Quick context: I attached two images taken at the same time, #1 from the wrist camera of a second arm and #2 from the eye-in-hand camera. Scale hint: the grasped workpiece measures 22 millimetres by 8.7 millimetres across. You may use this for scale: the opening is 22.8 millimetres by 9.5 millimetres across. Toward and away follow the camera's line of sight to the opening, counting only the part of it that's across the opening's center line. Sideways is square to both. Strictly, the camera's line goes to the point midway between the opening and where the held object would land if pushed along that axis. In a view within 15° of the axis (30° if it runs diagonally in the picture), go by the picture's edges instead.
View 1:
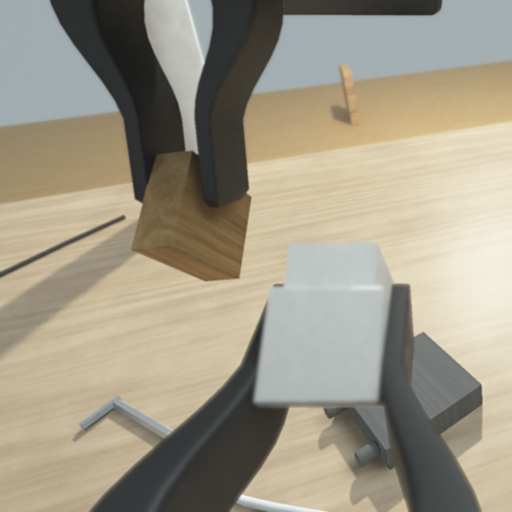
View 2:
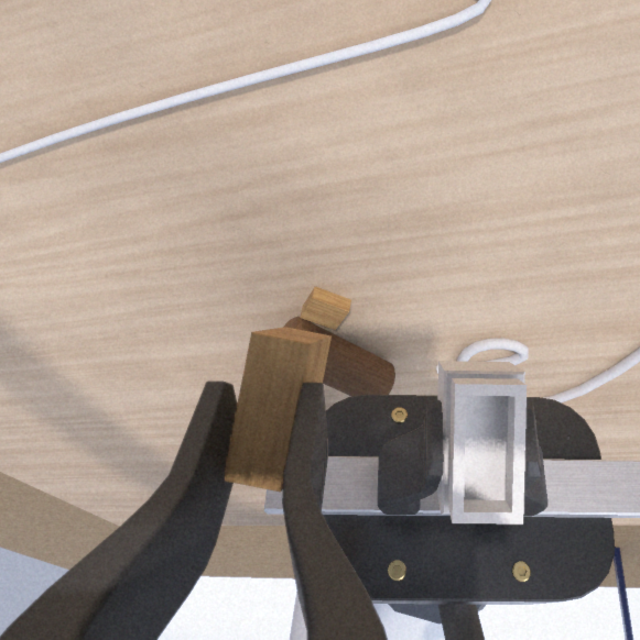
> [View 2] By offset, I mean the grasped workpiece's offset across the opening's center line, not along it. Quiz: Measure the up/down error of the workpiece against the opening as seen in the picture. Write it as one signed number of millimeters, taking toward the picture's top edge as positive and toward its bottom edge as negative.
+13.4 mm
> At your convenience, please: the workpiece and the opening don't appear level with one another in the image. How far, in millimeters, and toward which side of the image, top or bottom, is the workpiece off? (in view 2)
Toward the top, 13.4 mm
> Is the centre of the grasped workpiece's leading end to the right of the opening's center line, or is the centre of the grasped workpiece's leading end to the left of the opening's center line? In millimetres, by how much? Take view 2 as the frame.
Left, 36.1 mm
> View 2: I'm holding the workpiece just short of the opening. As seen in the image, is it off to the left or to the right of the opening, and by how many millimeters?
To the left, 36.1 mm
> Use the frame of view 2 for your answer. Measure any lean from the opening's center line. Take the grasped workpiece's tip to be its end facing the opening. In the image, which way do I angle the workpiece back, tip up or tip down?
Tip up
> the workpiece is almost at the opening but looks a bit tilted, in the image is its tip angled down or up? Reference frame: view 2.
its tip is angled down.
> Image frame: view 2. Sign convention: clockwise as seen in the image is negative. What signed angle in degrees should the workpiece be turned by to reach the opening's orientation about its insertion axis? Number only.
10
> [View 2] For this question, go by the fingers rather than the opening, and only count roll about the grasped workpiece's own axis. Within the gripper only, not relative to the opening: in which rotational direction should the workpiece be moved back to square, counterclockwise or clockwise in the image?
Counterclockwise
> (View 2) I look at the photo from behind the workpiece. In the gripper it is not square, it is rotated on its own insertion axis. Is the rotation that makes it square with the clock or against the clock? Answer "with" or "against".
against
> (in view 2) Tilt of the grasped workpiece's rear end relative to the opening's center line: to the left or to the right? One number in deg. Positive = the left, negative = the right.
1
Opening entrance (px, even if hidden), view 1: [350, 267]
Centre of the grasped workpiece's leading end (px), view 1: [190, 266]
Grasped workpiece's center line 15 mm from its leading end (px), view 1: [202, 202]
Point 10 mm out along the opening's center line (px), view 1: [353, 216]
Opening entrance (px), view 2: [489, 454]
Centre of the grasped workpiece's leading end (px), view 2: [297, 390]
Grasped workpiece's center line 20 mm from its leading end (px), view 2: [268, 410]
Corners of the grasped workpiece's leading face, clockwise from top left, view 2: [285, 326], [331, 336], [308, 453], [262, 444]
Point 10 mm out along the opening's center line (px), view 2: [498, 471]
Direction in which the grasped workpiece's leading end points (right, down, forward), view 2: [0.01, 0.00, 1.00]
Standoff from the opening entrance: 4.2 mm
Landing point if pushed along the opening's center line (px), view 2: [301, 386]
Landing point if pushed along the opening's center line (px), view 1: [186, 285]
